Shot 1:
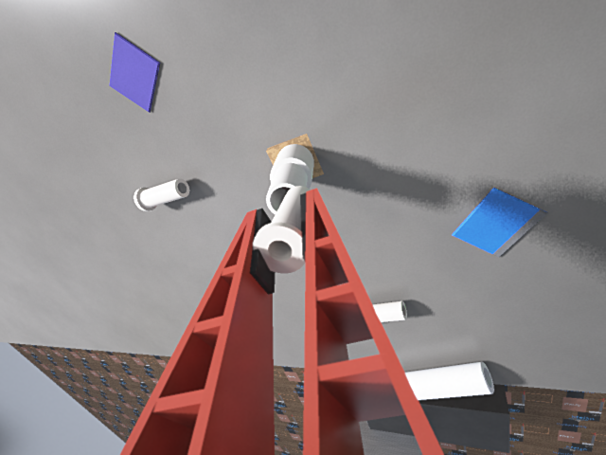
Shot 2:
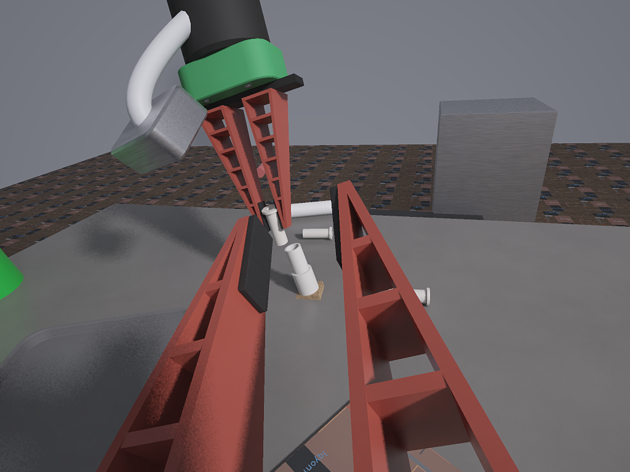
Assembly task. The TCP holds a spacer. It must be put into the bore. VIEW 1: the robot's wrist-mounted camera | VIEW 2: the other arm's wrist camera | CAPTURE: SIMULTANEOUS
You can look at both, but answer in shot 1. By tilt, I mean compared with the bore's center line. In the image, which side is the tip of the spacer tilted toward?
Right
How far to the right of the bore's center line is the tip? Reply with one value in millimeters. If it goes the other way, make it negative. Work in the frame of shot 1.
5.4
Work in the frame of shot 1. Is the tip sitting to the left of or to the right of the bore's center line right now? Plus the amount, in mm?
Right, 5.4 mm
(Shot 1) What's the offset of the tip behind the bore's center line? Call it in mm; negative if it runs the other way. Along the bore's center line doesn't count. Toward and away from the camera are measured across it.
-4.6
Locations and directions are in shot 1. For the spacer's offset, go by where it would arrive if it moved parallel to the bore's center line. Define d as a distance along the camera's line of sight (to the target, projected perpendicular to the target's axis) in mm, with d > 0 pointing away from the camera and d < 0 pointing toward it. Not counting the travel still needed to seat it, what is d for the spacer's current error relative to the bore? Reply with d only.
-4.6
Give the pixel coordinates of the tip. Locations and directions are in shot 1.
[300, 200]
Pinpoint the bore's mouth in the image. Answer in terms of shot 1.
[284, 201]
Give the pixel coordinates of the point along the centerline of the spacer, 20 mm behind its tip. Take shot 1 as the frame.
[288, 229]
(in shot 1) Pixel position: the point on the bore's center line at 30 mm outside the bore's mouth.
[272, 246]
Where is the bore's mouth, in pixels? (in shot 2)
[292, 247]
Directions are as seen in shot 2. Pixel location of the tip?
[281, 242]
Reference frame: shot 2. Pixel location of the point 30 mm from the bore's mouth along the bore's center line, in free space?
[279, 214]
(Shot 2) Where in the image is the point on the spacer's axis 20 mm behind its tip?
[274, 220]
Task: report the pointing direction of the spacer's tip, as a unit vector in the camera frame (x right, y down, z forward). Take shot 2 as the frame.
[0.24, 0.86, 0.45]
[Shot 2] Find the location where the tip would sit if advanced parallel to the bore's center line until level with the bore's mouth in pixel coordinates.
[284, 249]
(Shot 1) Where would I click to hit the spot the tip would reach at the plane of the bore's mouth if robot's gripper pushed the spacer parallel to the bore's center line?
[302, 192]
